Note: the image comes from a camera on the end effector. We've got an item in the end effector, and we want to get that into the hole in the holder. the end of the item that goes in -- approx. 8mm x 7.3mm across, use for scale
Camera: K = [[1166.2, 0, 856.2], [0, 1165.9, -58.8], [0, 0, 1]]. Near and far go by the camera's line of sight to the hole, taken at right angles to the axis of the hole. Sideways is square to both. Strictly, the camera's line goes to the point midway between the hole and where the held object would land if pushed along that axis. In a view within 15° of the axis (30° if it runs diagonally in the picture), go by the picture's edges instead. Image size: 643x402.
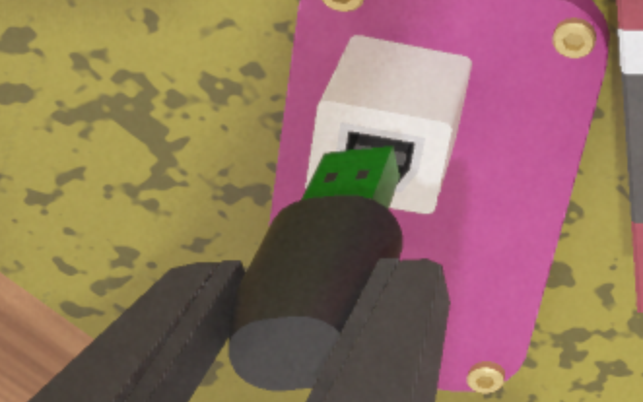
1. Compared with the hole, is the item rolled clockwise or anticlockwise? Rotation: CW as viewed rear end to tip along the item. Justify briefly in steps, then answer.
Across its tip, its midline runs from [330, 176] to [398, 170]
Matched to the hole, that would run from [330, 167] to [398, 179]
So it's rolled about 19° anticlockwise
So: Anticlockwise
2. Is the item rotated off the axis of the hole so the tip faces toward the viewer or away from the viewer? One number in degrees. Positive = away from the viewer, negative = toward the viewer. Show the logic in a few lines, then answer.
If it were straight, the item would be seen about 42° from end-on
It's seen about 37° from end-on
Its rear end leans 42 - 37 = 5° toward the viewer, so its tip points away from the viewer
So: 5
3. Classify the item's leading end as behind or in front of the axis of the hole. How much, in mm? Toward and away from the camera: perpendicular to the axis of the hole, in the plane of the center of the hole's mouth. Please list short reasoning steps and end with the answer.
Tip at [364, 173], hole at [378, 159]
Gap along the axis ≈ 10.5 mm
Pushed straight in, it lands at [385, 120]
Its miss has a component of 39.6 px toward the viewer
Scale that way ≈ 6.08 px/mm
Offset = 39.6 / 6.08 = 6.5 mm
So: In front, 6.5 mm
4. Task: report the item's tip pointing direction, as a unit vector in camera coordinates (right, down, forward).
[-0.14, -0.41, 0.90]
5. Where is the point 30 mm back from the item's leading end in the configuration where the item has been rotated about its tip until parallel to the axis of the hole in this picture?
[287, 370]
